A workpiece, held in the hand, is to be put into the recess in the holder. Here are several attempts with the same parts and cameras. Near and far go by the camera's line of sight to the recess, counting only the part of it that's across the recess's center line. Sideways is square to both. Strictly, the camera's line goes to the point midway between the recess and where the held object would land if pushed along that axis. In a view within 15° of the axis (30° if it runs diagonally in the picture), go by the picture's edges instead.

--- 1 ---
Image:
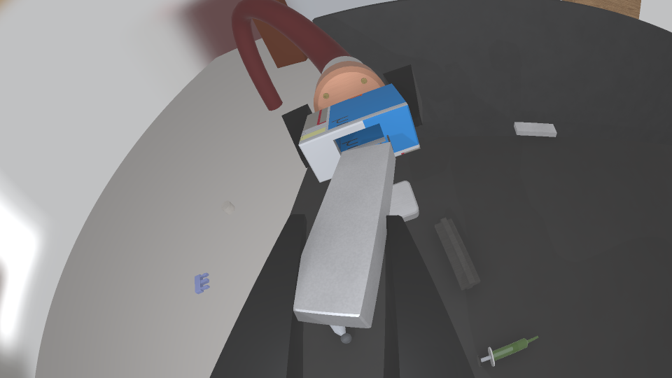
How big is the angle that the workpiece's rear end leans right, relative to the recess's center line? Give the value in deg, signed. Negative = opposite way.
-14
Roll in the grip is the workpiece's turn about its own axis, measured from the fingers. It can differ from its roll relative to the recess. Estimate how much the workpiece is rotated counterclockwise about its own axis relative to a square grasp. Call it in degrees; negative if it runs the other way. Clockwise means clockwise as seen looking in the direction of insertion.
22
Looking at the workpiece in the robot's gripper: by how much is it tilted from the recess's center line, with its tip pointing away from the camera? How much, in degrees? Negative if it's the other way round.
-2
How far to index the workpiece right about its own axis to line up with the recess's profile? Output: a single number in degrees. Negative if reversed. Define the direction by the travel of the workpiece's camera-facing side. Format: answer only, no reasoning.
-1

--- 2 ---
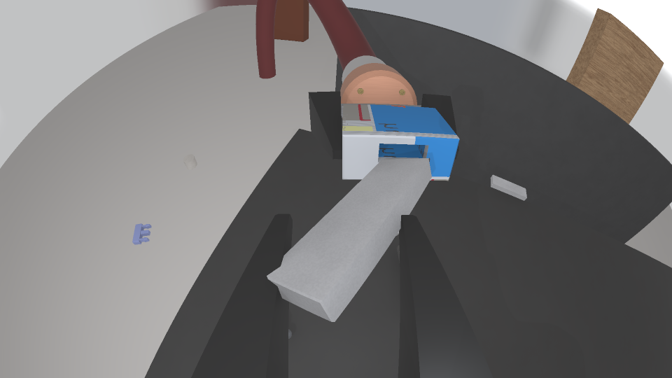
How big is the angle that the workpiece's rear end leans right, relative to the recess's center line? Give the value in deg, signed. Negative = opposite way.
-29
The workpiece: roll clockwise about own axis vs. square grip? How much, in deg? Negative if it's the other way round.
-21
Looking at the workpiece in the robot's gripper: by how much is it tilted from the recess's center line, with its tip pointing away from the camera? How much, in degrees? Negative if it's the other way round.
15
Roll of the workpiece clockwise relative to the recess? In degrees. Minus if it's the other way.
-21

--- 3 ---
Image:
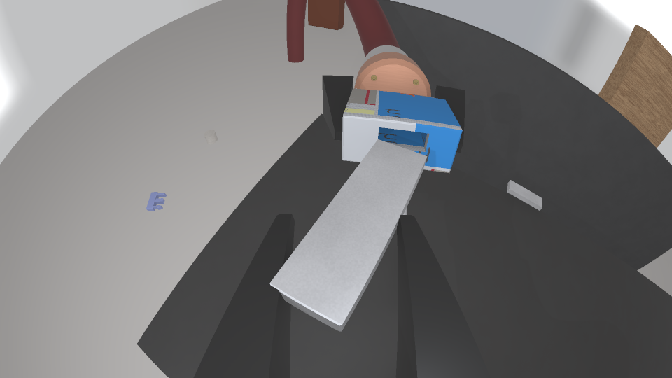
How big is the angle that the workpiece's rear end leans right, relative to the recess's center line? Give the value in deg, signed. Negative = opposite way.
-21
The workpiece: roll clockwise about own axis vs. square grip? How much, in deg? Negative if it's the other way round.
1
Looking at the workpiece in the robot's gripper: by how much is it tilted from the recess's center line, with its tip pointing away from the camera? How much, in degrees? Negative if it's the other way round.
-2
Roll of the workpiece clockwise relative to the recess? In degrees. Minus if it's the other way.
1

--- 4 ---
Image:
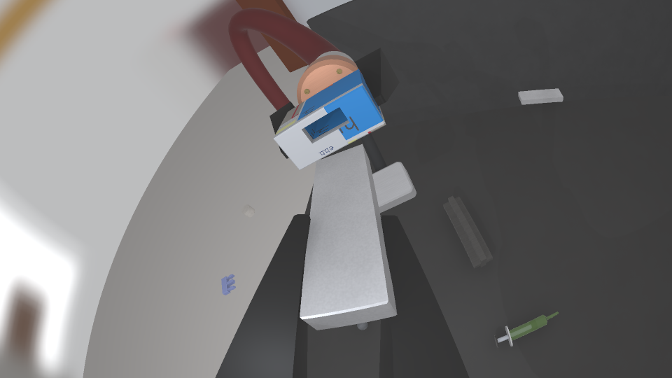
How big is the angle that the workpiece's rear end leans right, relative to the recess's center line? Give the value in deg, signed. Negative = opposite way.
2
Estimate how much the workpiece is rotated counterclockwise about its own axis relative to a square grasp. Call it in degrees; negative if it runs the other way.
23
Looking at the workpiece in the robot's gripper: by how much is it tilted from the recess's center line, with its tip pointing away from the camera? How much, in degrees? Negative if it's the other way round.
1
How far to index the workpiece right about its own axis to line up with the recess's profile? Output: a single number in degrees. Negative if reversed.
-9

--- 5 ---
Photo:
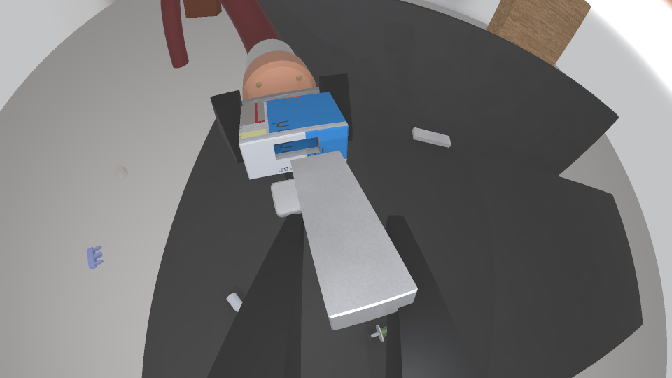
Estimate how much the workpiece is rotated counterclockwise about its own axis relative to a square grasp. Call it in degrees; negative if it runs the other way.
4
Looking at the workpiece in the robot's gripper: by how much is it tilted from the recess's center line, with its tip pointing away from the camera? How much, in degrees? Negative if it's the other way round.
11
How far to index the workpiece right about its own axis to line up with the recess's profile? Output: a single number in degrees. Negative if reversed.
2

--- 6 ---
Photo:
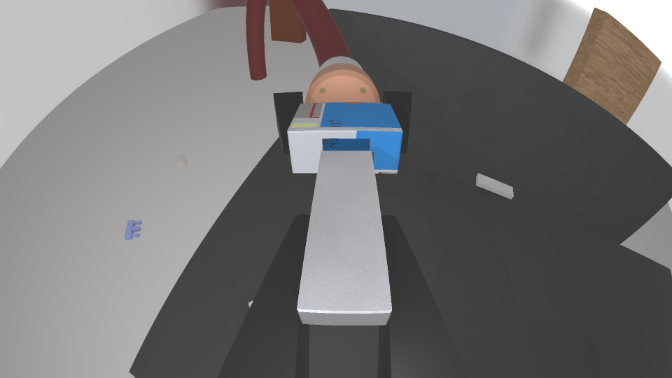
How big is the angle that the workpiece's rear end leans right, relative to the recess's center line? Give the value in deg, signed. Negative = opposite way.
0
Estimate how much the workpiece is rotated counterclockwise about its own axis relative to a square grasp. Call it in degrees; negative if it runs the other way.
0
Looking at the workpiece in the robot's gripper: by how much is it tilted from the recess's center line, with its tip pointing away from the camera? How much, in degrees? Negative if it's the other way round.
0
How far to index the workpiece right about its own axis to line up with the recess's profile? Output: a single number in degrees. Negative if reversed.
0

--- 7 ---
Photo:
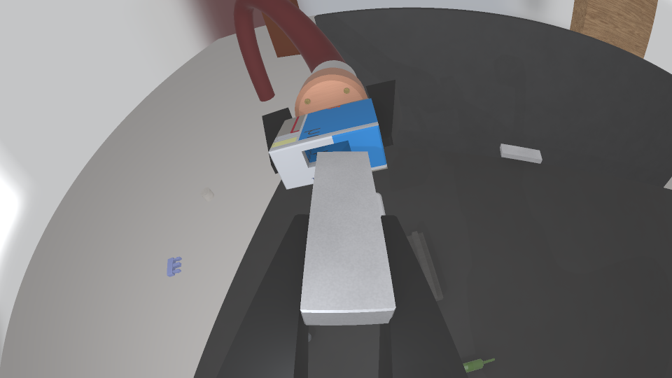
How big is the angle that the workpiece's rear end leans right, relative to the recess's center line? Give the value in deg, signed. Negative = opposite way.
2
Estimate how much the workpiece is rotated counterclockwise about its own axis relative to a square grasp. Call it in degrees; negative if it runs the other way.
0
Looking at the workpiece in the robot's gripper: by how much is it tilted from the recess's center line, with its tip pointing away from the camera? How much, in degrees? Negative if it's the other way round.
1
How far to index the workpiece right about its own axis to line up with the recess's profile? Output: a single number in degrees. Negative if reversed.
-15
